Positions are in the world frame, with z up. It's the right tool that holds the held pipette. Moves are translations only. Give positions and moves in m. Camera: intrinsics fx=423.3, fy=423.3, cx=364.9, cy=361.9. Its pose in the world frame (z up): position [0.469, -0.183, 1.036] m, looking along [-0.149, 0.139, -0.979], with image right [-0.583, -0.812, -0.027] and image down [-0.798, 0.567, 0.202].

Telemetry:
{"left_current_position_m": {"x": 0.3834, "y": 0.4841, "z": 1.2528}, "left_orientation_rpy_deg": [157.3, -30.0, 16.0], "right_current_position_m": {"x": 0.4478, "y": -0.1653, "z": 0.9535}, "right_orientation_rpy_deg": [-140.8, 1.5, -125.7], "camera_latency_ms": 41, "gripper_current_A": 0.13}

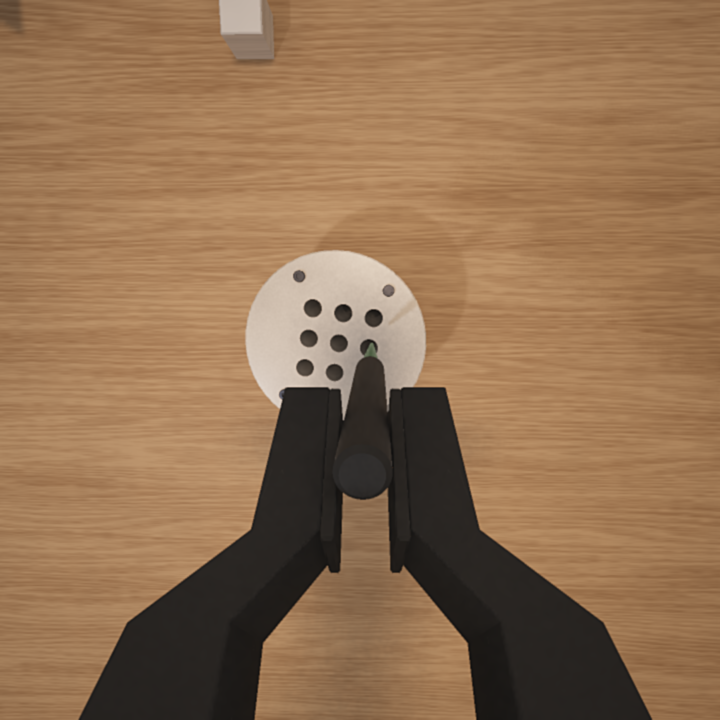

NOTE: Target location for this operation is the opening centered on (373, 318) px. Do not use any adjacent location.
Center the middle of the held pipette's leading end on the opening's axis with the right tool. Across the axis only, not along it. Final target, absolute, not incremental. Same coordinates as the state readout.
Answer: {"x": 0.4552, "y": -0.1715, "z": 0.9535}
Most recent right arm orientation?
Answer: [-140.8, 1.5, -125.7]
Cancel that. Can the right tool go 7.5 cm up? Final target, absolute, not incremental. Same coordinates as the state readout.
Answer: {"x": 0.4478, "y": -0.1653, "z": 1.0285}
